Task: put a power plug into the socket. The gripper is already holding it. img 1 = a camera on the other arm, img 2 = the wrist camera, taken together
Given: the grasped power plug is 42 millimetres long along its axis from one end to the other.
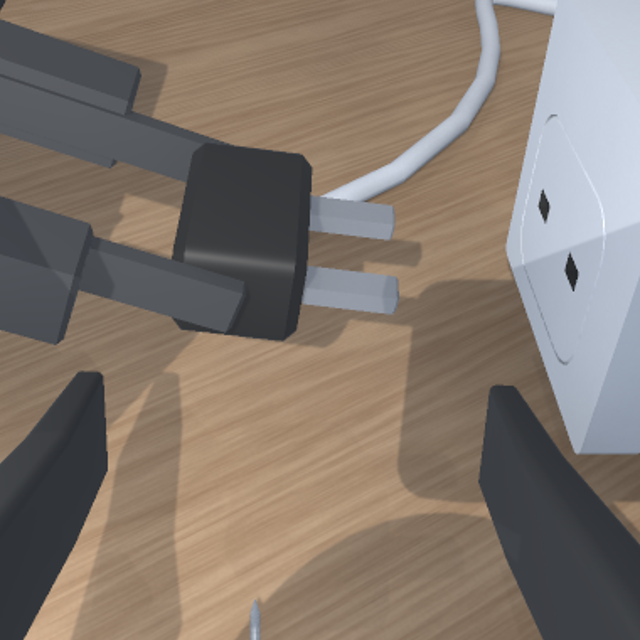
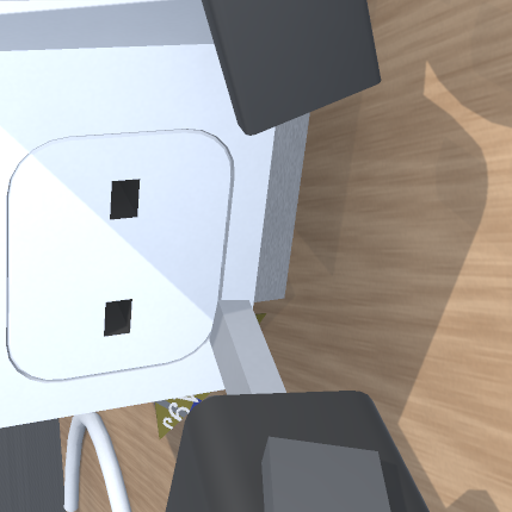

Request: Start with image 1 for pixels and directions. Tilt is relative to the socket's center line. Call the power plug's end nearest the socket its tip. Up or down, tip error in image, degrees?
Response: Down 7°
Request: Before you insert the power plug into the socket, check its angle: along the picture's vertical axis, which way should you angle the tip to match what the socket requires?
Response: Up
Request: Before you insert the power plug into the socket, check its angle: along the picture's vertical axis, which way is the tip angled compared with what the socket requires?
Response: Down
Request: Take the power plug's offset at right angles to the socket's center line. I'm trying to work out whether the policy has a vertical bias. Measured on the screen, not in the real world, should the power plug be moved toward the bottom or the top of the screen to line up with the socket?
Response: Top
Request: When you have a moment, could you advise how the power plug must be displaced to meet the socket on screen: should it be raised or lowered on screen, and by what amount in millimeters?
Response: Raised, 4 mm
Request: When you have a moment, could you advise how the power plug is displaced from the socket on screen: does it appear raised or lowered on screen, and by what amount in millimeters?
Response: Lowered, 4 mm
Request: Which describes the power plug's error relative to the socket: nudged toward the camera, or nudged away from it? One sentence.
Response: It's nudged away from the camera.
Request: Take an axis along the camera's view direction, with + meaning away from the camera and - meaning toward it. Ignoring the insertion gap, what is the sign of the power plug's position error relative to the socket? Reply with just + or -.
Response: +
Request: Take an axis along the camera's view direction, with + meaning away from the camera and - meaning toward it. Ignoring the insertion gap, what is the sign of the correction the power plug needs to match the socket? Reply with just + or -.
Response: -
